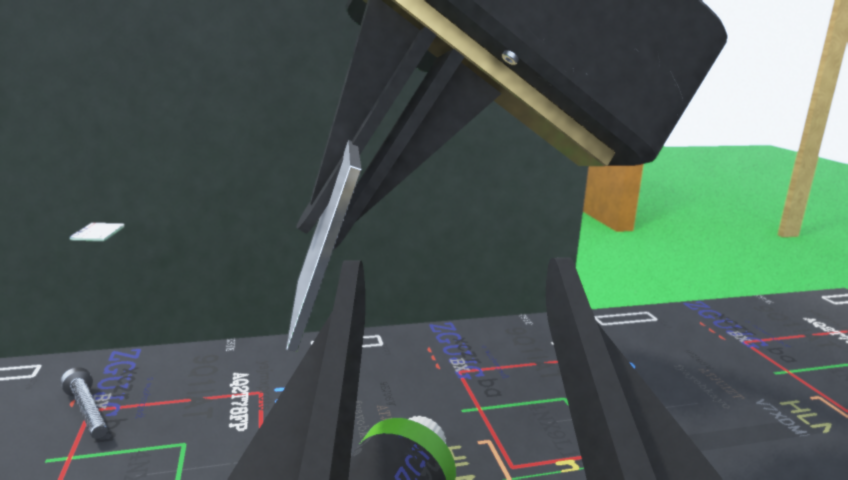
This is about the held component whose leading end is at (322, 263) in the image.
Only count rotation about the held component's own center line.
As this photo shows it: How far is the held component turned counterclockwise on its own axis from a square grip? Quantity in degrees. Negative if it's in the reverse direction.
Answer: 15
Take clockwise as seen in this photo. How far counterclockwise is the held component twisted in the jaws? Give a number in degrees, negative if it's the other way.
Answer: 15
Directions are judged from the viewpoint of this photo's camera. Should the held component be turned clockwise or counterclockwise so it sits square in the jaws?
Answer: clockwise
